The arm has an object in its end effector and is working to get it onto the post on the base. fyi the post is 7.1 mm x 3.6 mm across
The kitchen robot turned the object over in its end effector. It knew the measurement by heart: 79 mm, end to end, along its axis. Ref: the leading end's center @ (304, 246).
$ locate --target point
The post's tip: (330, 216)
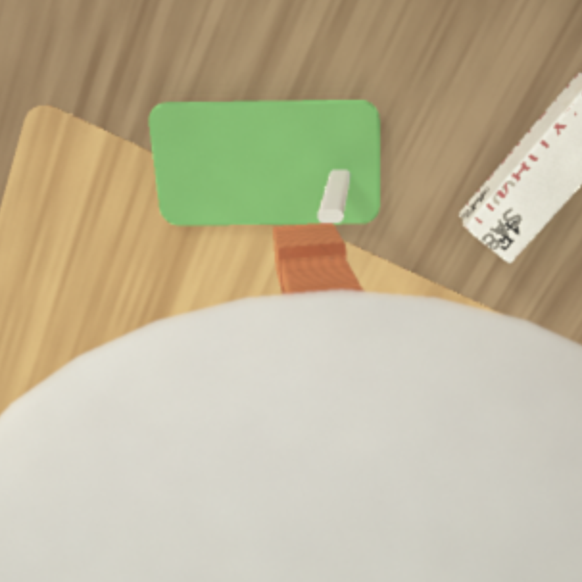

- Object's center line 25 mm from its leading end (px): (317, 279)
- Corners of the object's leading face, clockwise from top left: (272, 226), (333, 221), (336, 266), (275, 271)
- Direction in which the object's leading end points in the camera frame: [-0.16, -0.39, 0.91]
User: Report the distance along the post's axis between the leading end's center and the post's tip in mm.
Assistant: Hard to tell when looking along the axis: about 24 to 46 mm. A look from the side would help.
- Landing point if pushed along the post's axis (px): (317, 204)
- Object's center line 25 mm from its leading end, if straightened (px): (293, 282)
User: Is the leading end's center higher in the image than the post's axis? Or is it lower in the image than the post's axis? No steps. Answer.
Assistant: Higher
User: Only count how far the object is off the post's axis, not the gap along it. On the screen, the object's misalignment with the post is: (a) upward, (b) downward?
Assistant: (a) upward
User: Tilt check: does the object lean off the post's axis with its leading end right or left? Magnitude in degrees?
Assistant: Left, 10.9°
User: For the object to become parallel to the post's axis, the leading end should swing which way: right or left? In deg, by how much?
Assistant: Right, 10.9°
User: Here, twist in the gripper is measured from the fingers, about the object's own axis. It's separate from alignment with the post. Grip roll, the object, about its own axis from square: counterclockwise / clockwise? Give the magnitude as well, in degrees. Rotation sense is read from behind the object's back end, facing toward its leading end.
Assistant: Counterclockwise, 2.4°
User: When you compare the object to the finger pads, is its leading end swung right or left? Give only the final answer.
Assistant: Left
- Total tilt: 10.9°
